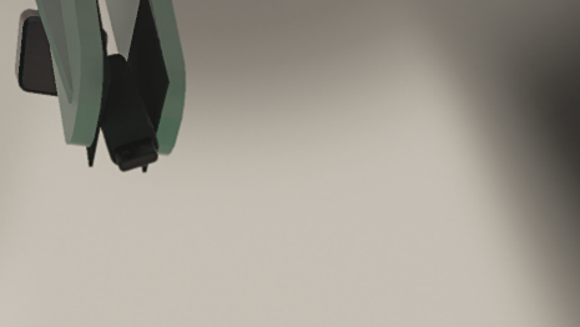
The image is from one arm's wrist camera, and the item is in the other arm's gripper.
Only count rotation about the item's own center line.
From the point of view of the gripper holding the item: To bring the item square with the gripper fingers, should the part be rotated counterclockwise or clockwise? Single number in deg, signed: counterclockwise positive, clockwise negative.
+26.2
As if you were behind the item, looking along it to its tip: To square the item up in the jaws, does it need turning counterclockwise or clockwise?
counterclockwise
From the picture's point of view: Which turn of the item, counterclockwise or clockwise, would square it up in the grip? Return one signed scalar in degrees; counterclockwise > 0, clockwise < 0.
-26.2
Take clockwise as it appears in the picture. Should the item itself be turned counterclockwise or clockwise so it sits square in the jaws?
clockwise
